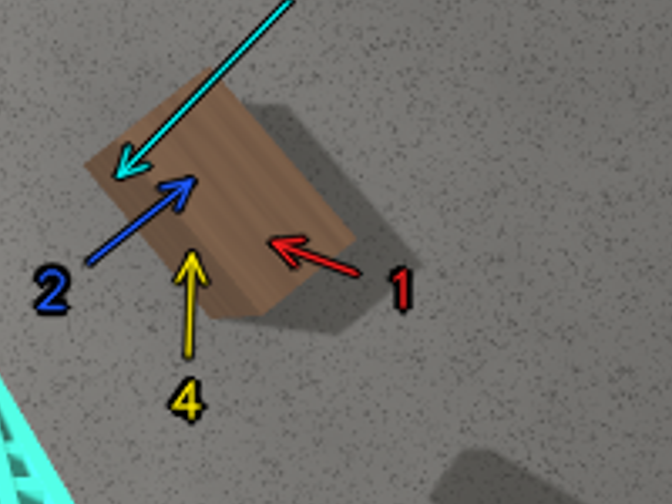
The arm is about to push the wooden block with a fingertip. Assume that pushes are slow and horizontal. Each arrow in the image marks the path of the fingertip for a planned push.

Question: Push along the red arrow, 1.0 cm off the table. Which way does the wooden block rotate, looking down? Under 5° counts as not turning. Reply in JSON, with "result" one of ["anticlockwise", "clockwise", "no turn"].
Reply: {"result": "no turn"}
